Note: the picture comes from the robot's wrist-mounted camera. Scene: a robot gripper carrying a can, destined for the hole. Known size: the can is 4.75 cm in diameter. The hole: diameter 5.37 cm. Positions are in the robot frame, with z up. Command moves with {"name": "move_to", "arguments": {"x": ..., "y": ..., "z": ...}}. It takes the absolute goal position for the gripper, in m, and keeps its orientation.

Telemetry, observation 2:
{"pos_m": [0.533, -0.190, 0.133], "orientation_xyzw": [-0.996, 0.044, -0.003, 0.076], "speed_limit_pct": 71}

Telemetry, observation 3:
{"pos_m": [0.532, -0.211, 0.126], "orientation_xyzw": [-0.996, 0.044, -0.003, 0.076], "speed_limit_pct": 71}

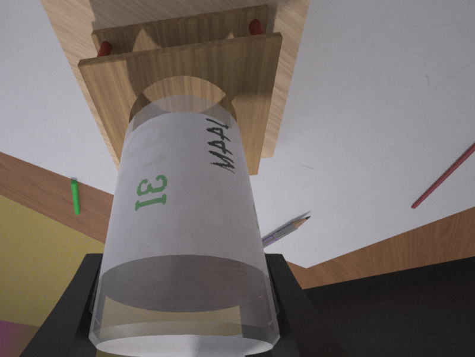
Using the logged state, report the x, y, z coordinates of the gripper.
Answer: [0.532, -0.211, 0.126]
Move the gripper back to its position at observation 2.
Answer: {"name": "move_to", "arguments": {"x": 0.533, "y": -0.190, "z": 0.133}}
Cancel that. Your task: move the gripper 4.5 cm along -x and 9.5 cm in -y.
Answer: {"name": "move_to", "arguments": {"x": 0.487, "y": -0.306, "z": 0.126}}
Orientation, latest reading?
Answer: [-0.996, 0.044, -0.003, 0.076]
